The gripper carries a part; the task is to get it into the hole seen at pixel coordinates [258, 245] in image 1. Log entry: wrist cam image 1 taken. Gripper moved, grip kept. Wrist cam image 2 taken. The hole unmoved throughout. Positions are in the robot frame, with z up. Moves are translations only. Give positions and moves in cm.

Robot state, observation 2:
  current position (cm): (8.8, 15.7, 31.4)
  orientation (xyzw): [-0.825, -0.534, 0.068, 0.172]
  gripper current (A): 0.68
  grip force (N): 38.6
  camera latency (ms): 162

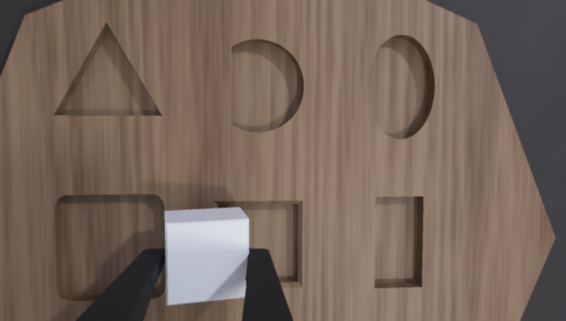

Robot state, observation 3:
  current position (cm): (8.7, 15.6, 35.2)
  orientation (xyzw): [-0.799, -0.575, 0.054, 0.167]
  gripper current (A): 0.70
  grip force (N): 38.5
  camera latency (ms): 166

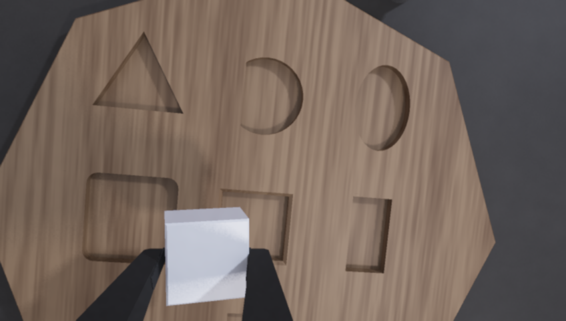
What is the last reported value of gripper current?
0.70 A
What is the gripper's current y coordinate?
15.6
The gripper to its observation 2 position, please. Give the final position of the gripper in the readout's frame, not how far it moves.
(8.8, 15.7, 31.4)
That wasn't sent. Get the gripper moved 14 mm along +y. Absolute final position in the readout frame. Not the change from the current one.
(8.7, 17.0, 35.2)
